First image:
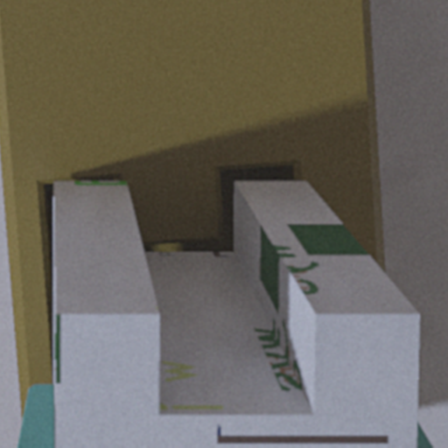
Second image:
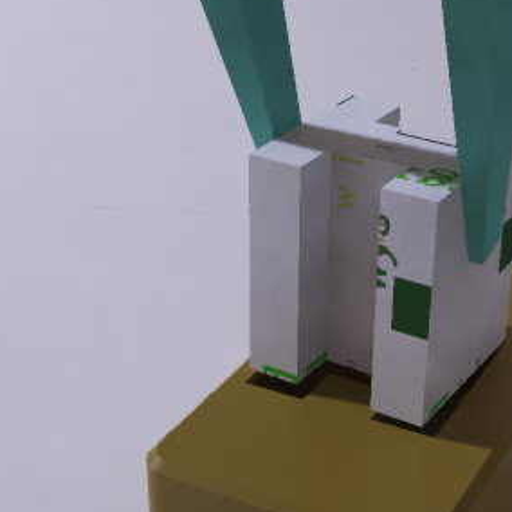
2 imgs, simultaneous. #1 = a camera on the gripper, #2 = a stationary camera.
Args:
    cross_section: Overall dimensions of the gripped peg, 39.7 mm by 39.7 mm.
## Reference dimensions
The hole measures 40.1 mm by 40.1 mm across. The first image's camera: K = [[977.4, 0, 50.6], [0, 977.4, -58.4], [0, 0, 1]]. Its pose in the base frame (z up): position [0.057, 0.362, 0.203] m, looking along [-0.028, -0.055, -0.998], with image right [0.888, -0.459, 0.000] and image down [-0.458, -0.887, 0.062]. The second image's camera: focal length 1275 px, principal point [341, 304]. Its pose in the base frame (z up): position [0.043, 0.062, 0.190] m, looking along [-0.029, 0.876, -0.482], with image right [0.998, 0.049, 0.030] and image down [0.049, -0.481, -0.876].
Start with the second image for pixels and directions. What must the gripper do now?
Roll the gripped peg 4 deg anticlockwise, as seen from its back end. Then slide it straight in.
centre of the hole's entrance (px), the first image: [177, 298]
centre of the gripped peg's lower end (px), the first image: [179, 304]
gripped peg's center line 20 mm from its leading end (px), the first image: [198, 366]
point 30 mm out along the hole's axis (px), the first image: [207, 397]
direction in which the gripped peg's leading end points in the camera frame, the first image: [0.00, -0.06, 1.00]
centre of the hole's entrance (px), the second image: [380, 360]
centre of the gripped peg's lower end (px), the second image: [380, 353]
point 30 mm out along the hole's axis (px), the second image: [387, 233]
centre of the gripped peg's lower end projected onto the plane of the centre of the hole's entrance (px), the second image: [380, 361]
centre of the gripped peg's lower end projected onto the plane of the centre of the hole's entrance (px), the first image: [177, 299]
